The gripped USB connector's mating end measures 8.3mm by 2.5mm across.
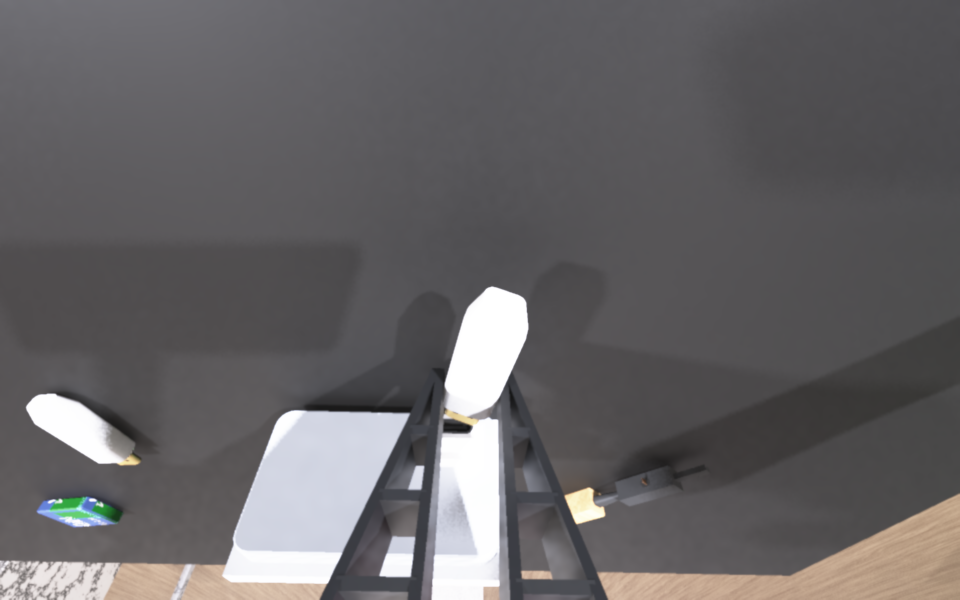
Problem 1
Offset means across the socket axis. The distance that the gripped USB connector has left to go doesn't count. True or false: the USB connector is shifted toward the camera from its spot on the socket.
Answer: True
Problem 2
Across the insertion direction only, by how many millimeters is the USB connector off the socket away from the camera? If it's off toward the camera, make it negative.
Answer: -5 mm
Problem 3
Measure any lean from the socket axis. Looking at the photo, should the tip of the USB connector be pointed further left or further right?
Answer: It should be pointed further right.
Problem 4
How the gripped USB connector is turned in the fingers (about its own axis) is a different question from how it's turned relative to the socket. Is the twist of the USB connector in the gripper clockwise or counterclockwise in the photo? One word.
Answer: clockwise
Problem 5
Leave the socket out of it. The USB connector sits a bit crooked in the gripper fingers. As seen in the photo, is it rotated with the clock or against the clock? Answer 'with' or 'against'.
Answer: with
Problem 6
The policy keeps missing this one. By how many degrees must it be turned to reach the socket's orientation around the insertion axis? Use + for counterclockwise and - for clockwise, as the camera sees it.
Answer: 14°
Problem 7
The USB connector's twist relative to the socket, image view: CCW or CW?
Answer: CW
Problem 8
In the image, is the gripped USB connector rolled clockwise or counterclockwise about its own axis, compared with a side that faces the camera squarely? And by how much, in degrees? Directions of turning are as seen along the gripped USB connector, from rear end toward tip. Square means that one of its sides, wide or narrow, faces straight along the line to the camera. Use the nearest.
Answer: counterclockwise, 2°
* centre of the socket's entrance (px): (454, 426)
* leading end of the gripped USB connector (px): (461, 417)
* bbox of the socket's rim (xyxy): [438, 420, 471, 431]
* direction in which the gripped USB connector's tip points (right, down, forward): [-0.22, 0.70, 0.69]
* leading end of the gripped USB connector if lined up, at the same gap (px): (454, 397)
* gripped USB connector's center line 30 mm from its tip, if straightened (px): (461, 334)
